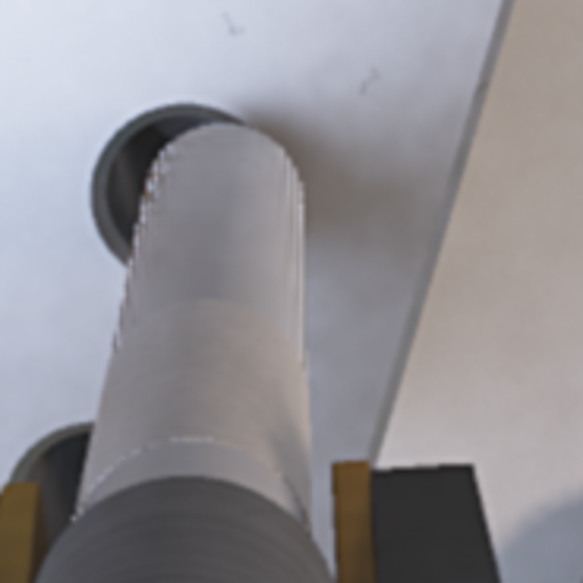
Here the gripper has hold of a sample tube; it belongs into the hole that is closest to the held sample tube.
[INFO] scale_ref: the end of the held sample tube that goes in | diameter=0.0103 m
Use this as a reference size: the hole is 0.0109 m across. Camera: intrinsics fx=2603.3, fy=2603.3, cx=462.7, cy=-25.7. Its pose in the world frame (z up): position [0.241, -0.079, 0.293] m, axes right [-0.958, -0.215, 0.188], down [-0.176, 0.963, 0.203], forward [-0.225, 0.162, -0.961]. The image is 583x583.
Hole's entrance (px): (185, 195)
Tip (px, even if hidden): (223, 196)
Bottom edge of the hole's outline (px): (186, 272)
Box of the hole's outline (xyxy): [105, 118, 264, 272]
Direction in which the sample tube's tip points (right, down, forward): [-0.07, -0.17, 0.98]
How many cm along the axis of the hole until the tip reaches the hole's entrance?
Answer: Unclear from nearly end-on: probably 0.00 to 1.90 cm. A side view would settle it.
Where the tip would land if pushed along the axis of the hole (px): (226, 174)
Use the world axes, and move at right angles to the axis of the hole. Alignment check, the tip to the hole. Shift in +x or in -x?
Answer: +x
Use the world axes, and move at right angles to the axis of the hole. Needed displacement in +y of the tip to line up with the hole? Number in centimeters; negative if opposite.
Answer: +0.20
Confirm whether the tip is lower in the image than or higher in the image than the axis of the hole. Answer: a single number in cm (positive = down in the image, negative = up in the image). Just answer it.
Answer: -0.14
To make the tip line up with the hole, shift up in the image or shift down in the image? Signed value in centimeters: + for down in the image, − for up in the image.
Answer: +0.14
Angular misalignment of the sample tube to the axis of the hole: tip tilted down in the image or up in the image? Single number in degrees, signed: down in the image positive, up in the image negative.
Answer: +0.2
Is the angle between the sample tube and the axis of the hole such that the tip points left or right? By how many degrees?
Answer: Left, 0.3°
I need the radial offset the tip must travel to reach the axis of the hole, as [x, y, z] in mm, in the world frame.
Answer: [2.4, 2.0, -0.3]
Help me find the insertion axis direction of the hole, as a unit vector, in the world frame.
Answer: [-0.13, 0.01, -0.99]
